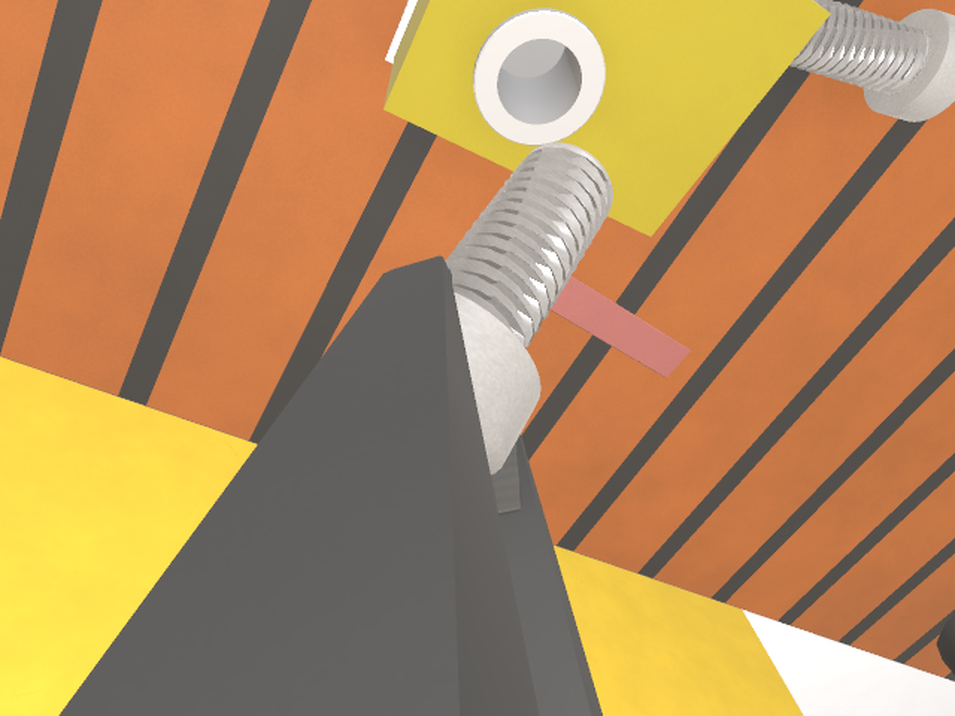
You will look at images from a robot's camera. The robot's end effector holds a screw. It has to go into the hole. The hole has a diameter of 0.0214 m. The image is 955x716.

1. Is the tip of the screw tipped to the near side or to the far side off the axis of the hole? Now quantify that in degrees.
Near side, 1°
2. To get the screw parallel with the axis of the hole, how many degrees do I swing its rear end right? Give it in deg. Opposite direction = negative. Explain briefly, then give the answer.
Tip at [567, 184]
30 mm back along its center line: [499, 284]
If it were straight, that would be at [589, 275]
The difference has a component of 91.0 px left
At about 6.01 px/mm, that's 91.0 / 6.01 = 15.1 mm
Its rear end leans asin(15.1 / 30) = 30° that way, so its tip points right
Answer: 30
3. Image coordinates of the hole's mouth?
[539, 83]
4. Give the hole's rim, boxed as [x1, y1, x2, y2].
[497, 38, 581, 124]
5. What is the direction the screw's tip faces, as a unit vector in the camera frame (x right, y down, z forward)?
[0.46, -0.71, 0.53]
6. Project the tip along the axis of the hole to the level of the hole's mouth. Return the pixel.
[542, 84]
